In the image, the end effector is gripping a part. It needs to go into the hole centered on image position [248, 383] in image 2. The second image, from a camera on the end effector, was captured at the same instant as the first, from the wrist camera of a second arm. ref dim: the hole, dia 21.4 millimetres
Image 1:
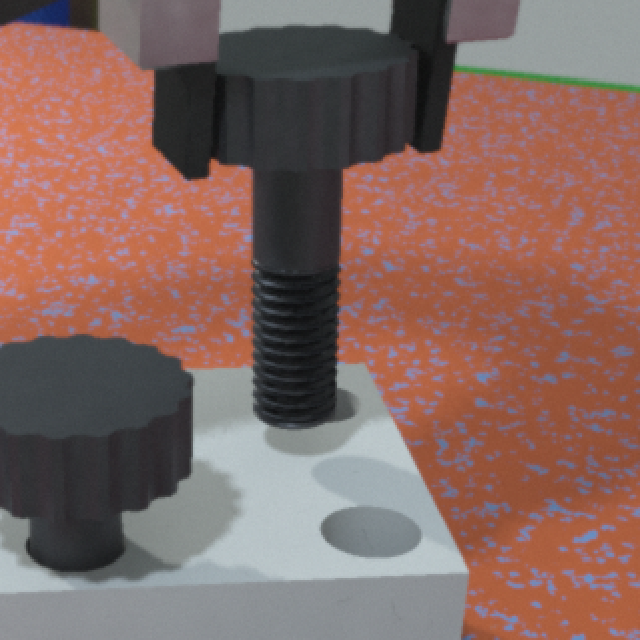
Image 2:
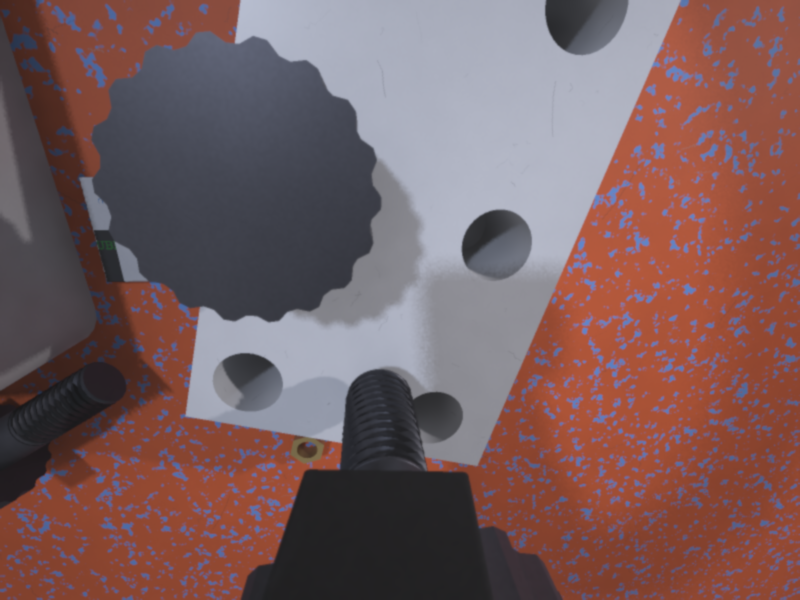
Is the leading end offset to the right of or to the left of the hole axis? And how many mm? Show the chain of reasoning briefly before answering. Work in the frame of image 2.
Leading end at (378, 396), hole at (248, 383)
Gap along the axis ≈ 9.3 mm
Pushed straight in, it lands at (377, 380)
Its miss has a component of 125.6 px to the right
Scale that way ≈ 3.17 px/mm
Offset = 125.6 / 3.17 = 39.6 mm
=> 39.6 mm right
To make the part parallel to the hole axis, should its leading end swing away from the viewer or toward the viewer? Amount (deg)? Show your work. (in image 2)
If it were straight, the part would be seen about 34° from end-on
It's seen about 32° from end-on
Its rear end leans 34 - 32 = 2° toward the viewer, so its leading end points away from the viewer
=> 2° toward
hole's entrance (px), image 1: (371, 531)
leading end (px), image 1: (294, 411)
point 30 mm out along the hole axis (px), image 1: (381, 403)
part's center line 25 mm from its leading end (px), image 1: (295, 311)
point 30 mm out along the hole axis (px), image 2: (211, 450)
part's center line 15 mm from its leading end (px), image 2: (380, 427)
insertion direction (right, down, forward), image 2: [-0.09, -0.33, 0.94]
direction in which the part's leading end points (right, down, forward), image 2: [-0.09, -0.30, 0.95]
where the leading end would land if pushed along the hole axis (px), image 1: (292, 446)
